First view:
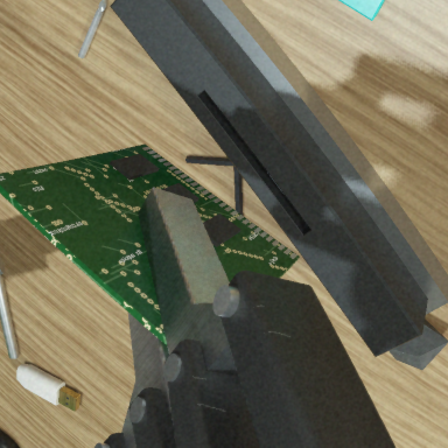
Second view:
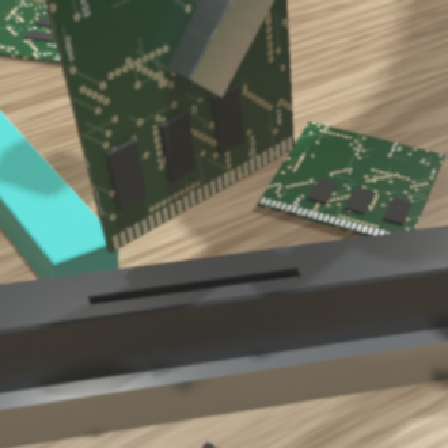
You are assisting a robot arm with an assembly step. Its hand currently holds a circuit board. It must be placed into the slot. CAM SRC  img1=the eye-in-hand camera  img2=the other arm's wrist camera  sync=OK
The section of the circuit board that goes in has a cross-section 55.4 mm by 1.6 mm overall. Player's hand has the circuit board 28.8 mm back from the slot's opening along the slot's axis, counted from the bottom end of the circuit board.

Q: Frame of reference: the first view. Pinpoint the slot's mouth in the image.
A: (255, 163)

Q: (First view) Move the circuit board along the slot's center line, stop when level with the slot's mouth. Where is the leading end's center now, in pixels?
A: (251, 165)

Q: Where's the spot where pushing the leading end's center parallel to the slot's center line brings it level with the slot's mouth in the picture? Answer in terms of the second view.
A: (196, 289)

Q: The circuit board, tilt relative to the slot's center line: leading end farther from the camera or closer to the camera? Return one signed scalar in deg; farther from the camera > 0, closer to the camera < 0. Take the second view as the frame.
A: -1

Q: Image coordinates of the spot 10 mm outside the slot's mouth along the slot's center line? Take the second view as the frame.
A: (198, 256)

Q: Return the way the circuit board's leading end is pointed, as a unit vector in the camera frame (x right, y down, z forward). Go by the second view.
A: [0.18, 0.70, 0.69]

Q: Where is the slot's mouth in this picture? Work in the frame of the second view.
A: (195, 285)

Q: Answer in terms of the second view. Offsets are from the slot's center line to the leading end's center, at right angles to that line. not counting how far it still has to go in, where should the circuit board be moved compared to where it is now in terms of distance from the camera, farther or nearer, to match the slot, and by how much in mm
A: farther, 1.3 mm

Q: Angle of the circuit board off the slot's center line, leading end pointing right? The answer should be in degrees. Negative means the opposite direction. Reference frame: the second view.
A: 11

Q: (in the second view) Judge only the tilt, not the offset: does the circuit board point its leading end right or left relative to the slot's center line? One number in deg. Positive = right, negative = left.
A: 11

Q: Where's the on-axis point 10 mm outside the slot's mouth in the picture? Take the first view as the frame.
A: (244, 174)

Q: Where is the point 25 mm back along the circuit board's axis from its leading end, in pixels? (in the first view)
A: (174, 221)

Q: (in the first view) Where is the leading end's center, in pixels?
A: (218, 200)

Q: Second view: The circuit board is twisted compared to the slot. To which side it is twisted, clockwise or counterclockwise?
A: Counterclockwise

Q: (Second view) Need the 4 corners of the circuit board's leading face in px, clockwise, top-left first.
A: (109, 249), (287, 148), (292, 151), (113, 252)

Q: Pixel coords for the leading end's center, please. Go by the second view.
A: (204, 198)

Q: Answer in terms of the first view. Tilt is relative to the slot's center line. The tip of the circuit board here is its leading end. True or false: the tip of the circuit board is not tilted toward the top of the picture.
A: True

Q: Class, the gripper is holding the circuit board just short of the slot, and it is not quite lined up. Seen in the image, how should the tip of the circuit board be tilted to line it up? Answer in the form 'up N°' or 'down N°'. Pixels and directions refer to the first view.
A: up 10°
